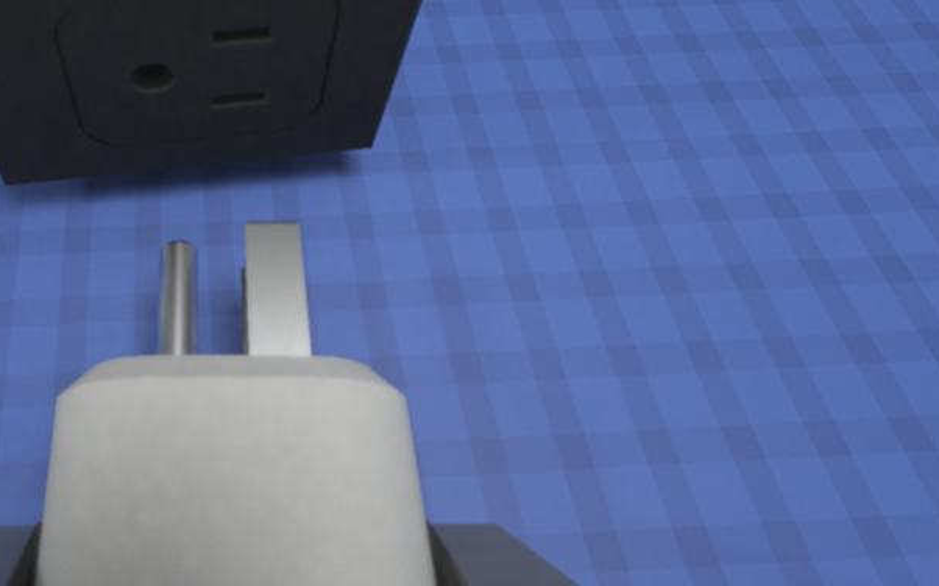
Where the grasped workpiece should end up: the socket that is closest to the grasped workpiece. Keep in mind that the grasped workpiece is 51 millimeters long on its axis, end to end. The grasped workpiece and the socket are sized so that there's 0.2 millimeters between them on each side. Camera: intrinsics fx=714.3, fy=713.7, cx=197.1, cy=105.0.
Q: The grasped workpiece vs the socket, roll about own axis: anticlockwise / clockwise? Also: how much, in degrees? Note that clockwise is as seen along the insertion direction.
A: clockwise, 0.6°
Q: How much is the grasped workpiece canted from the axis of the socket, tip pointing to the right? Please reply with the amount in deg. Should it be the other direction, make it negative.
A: 6.2
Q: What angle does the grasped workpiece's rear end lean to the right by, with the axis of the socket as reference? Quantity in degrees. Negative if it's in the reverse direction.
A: -6.2
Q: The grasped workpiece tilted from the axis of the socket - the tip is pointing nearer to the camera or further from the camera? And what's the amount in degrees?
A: further, 2.0°
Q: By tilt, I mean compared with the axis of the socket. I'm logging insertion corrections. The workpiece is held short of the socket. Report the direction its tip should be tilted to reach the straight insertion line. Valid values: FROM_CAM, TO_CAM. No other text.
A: TO_CAM
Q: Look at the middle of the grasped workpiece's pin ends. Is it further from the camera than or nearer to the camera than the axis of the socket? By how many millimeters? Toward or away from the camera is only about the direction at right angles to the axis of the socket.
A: further, 13 mm
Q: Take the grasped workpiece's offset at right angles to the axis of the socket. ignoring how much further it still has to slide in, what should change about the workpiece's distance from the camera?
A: make it closer
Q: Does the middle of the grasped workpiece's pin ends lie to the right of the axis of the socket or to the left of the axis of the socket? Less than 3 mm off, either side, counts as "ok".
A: ok
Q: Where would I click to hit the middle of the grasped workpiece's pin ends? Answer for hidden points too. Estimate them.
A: (226, 247)
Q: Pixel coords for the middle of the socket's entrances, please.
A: (200, 74)
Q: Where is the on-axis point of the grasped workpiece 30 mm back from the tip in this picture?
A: (232, 525)
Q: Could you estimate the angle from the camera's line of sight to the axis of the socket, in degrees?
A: 52.8°
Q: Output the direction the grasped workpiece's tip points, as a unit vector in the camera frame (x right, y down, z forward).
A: [0.01, -0.81, 0.59]
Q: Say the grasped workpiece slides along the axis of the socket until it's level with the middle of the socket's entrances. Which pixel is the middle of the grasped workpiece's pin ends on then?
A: (210, 131)
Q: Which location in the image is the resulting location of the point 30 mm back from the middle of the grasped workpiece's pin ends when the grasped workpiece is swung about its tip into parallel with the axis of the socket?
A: (264, 524)
